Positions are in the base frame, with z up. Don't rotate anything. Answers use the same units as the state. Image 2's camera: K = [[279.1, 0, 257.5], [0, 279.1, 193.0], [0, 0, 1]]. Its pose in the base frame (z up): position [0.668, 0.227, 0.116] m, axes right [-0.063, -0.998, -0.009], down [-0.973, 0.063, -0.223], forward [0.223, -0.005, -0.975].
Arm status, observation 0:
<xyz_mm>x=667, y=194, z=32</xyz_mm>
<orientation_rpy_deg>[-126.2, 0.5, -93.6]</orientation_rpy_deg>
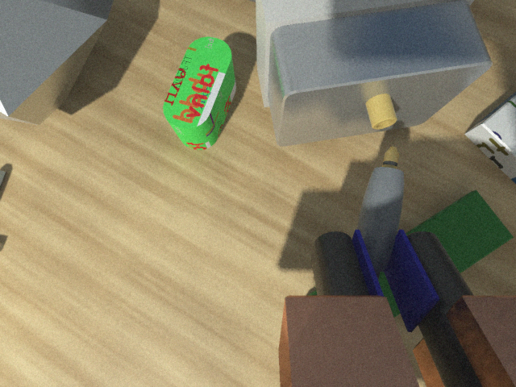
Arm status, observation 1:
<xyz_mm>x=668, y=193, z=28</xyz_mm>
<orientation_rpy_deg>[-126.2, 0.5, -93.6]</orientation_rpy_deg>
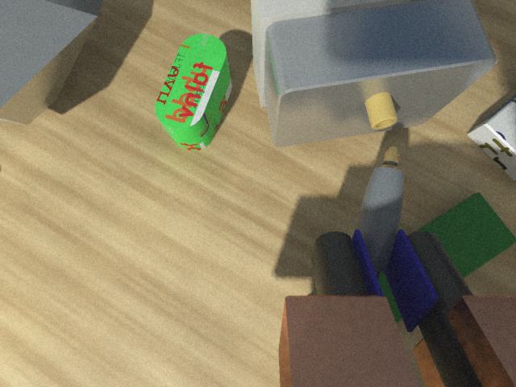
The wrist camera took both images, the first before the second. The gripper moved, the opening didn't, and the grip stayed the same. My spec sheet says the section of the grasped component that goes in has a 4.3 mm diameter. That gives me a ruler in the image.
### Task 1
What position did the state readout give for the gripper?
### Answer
x=668, y=193, z=28
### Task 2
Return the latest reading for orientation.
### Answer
[-126.2, 0.5, -93.6]
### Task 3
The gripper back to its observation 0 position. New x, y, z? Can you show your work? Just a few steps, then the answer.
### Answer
Now at x=668, y=193, z=28
Move by x=-1, y=1, z=4
x: 668 - 1 = 667
y: 193 + 1 = 194
z: 28 + 4 = 32
Answer: x=667, y=194, z=32
